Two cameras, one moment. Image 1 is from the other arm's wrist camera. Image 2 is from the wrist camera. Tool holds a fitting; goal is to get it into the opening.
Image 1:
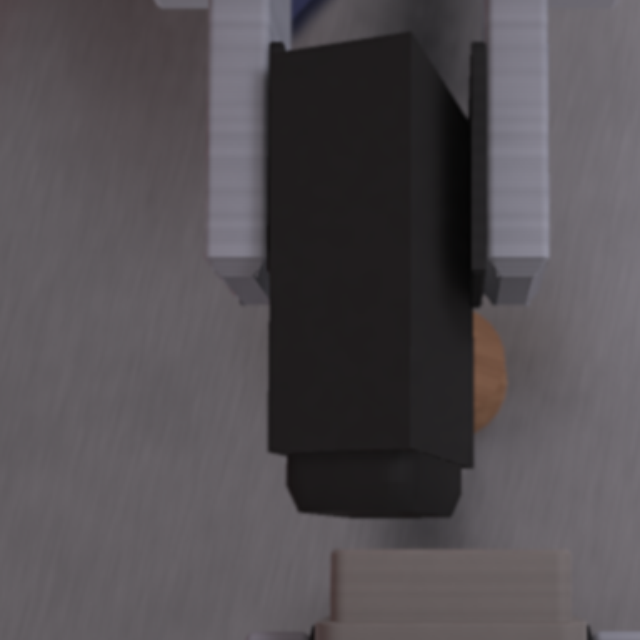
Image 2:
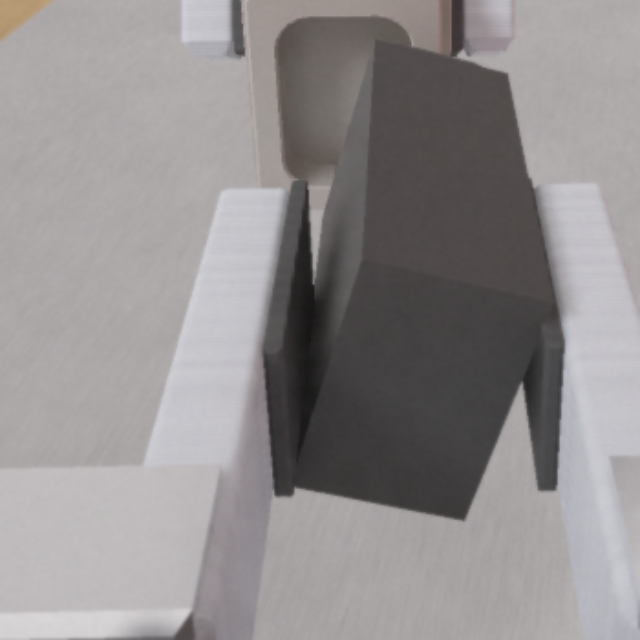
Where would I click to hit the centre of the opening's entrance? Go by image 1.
(450, 551)
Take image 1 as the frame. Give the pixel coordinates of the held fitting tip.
(378, 514)
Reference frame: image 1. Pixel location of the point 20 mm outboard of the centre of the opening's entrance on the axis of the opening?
(450, 382)
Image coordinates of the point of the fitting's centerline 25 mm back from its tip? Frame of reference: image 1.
(379, 306)
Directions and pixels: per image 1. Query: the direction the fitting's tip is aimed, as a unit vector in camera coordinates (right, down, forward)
[0.00, 1.00, -0.07]
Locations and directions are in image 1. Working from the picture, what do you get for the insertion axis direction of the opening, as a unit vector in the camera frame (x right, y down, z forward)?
[0.00, 1.00, -0.07]
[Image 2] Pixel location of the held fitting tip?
(412, 122)
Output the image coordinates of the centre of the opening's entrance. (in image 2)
(346, 105)
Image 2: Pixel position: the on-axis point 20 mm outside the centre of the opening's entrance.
(338, 184)
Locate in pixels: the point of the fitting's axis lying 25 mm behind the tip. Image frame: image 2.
(413, 230)
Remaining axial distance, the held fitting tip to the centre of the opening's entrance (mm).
4 mm
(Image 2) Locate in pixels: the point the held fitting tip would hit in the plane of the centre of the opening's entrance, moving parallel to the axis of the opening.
(412, 107)
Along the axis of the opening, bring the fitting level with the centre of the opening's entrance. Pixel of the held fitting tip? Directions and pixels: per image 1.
(378, 551)
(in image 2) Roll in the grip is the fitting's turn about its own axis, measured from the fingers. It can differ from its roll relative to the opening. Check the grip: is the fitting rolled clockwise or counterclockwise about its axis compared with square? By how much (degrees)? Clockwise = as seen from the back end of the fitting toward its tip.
clockwise, 16.5 degrees
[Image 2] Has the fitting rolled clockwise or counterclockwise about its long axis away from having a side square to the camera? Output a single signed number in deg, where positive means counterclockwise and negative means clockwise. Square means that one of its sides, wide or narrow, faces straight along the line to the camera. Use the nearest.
-16.6
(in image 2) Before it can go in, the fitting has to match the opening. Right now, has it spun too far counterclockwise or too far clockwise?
clockwise
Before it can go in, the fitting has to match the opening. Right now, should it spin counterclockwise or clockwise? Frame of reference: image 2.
counterclockwise
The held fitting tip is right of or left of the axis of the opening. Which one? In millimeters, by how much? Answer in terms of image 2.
right, 9 mm
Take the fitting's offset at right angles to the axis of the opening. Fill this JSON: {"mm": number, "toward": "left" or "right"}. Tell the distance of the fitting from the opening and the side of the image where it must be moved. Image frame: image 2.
{"mm": 9, "toward": "left"}
